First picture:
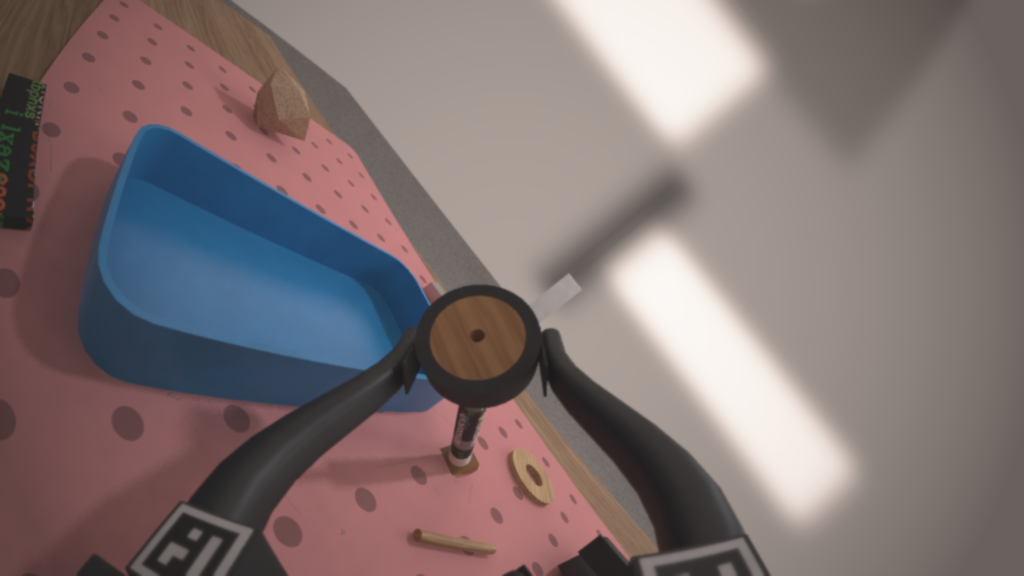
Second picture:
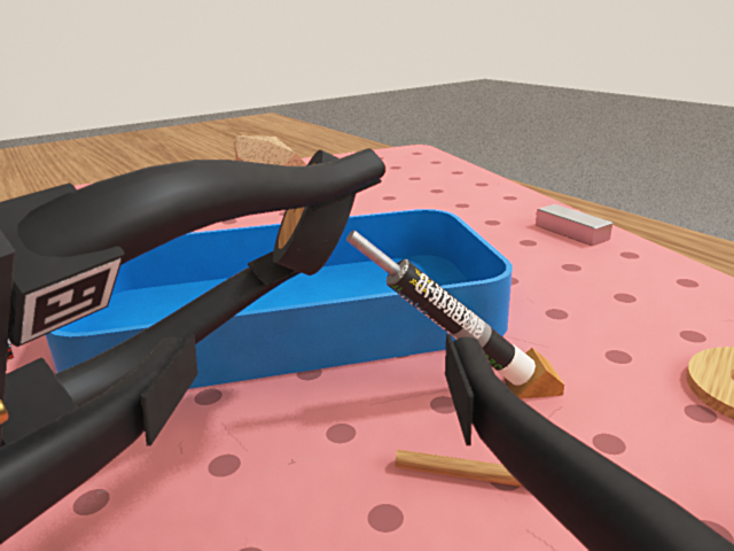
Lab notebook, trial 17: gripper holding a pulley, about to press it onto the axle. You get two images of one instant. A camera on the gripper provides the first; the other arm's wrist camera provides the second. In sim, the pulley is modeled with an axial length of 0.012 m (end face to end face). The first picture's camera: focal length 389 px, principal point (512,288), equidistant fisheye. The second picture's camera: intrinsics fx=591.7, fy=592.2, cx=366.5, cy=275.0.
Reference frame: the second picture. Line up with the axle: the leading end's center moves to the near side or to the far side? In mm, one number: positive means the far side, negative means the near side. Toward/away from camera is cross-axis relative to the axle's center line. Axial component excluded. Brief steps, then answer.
The second picture: leading end at (332,221), axle at (350,235)
The first picture: leading end at (480,354), axle at (482,370)
Let g be the gap along the axis, d the offset away from the second picture's camera, and s the offset downward in the second picture
s ≈ 0.0 mm
In the second picture it looks 7.1 mm out along the axis: 0.96 g + 0.27 d = 7.1
In the first picture it looks -1.8 mm across the axis (right is positive): -0.78 d - 0.63 s = -1.8
Solving: g = 6.7 mm, d = 2.3 mm
=> -2.3
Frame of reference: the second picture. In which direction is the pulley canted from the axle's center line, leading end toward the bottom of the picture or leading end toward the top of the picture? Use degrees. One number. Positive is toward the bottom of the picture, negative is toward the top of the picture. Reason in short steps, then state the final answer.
Leading end at (332,221)
10 mm back along its center line: (302,208)
If it were straight, that would be at (307,201)
The difference has a component of 8.6 px toward the bottom of the picture
At about 3.3 px/mm, that's 8.6 / 3.3 = 2.6 mm
Its tail end leans asin(2.6 / 10) = 15° that way, so its leading end points toward the top of the picture
=> -15
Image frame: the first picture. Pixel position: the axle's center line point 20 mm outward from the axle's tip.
(492,333)
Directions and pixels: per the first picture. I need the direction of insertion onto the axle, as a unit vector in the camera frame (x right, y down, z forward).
[-0.20, 0.70, 0.68]
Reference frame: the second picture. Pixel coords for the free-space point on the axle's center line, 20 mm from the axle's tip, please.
(299,195)
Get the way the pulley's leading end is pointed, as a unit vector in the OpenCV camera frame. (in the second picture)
[0.88, 0.35, 0.31]
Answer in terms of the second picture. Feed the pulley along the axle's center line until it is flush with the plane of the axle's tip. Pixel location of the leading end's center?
(348,234)
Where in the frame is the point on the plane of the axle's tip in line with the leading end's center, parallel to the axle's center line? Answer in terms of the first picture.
(477,365)
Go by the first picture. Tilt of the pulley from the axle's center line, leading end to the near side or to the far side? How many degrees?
Far side, 11°
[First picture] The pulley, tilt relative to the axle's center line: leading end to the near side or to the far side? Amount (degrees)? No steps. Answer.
Far side, 11°
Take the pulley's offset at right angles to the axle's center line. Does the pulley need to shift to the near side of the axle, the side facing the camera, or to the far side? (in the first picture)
near
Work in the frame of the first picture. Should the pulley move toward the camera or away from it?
toward
